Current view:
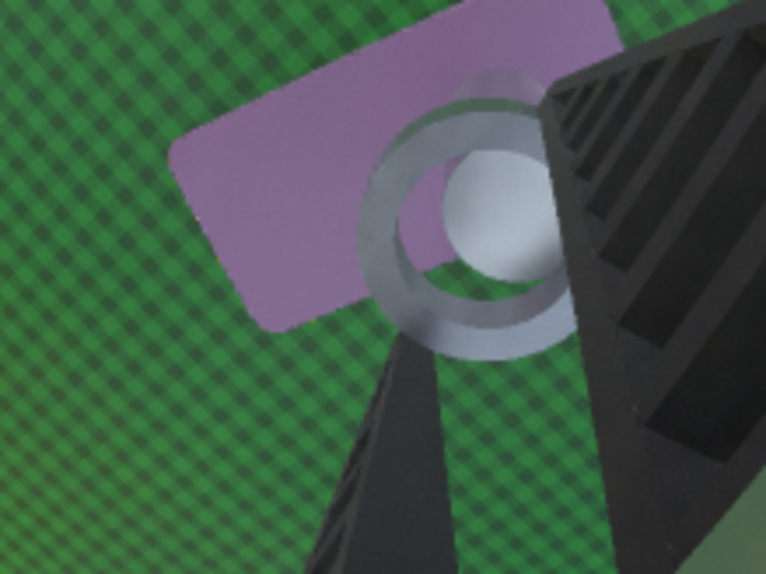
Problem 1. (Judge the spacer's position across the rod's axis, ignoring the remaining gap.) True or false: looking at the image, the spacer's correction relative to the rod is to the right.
True
